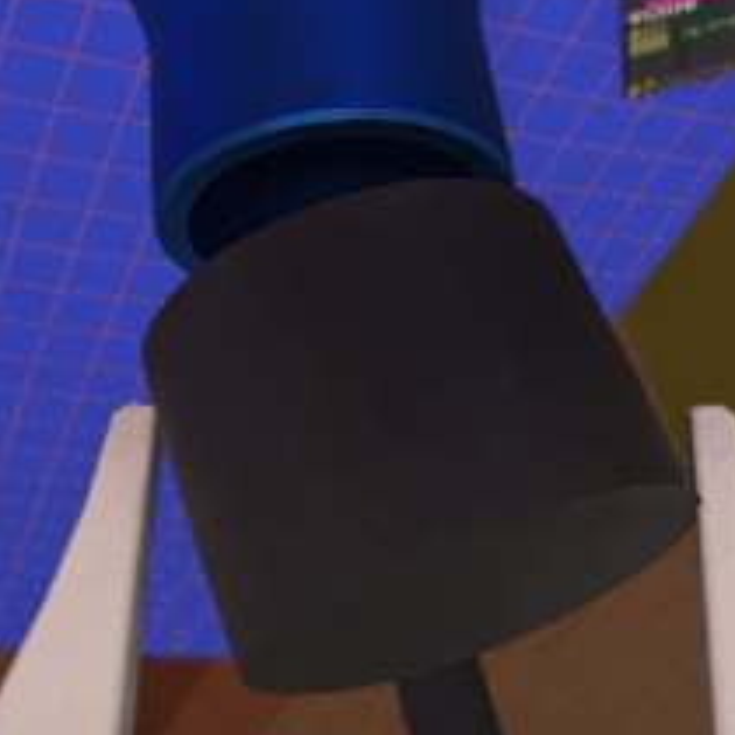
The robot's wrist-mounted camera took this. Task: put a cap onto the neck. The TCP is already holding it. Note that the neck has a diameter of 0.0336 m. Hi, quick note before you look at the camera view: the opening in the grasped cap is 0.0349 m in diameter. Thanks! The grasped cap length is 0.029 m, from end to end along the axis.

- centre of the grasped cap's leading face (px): (355, 312)
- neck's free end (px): (337, 223)
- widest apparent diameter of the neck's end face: 352 px
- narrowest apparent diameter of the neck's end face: 182 px
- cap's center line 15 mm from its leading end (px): (415, 458)
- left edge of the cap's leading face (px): (144, 375)
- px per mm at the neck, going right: 10.9
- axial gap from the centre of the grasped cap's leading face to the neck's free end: 8 mm
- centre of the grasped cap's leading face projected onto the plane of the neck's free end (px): (344, 232)

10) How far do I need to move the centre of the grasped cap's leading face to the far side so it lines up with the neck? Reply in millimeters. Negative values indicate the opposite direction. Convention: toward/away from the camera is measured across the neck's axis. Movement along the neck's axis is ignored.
-2

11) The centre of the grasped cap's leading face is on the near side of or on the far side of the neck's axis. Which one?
far side

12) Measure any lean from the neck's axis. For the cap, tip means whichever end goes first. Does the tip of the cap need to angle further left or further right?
Further right

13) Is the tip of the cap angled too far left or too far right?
Too far left
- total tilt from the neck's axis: 12°
